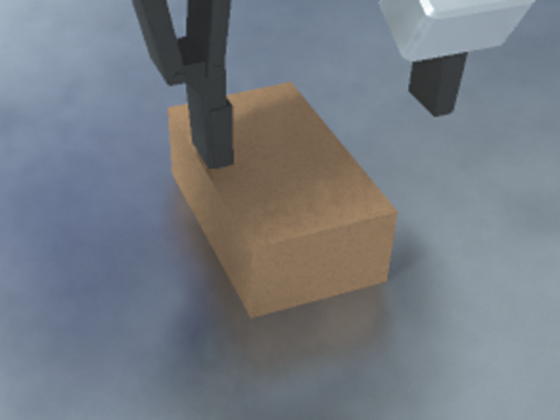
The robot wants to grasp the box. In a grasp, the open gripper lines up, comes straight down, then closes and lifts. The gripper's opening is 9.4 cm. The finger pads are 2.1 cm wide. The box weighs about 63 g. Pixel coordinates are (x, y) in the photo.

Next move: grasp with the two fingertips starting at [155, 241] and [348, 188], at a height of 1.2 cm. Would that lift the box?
Yes
